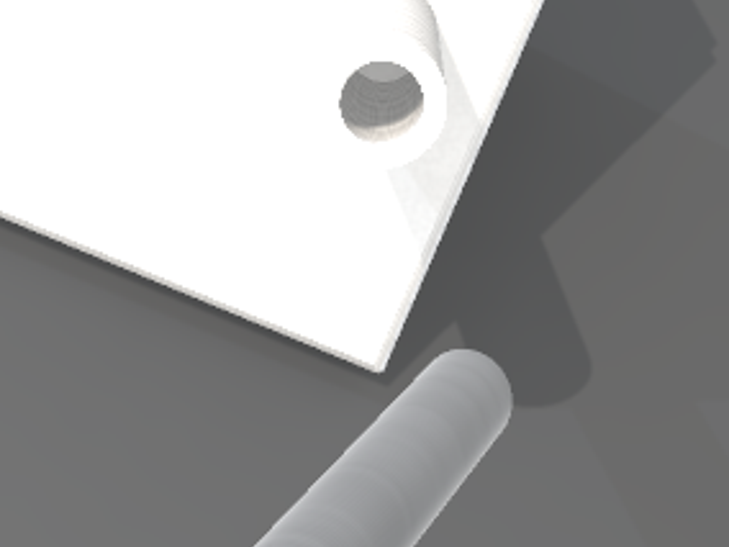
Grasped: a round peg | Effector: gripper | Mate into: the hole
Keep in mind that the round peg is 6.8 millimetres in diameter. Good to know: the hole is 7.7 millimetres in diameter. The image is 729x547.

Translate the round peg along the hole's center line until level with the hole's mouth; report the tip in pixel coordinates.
(453, 243)
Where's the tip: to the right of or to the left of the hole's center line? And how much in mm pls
6.5 mm right
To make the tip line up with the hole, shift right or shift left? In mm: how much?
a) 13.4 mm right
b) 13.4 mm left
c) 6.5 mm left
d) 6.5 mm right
c
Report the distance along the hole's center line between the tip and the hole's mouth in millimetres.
Hard to tell from nearly end-on: probably 32 to 52 mm. A look from the side would help.
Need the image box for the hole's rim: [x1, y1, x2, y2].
[339, 60, 423, 145]
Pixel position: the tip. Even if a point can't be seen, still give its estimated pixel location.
(469, 393)
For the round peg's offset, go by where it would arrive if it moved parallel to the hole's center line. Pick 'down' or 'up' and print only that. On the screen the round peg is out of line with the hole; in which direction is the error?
down
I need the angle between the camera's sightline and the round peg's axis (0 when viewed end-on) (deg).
24
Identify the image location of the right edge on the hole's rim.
(423, 102)
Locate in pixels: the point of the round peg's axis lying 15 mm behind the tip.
(403, 470)
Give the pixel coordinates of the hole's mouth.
(381, 102)
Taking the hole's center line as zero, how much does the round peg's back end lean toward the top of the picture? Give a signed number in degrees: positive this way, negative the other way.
+1
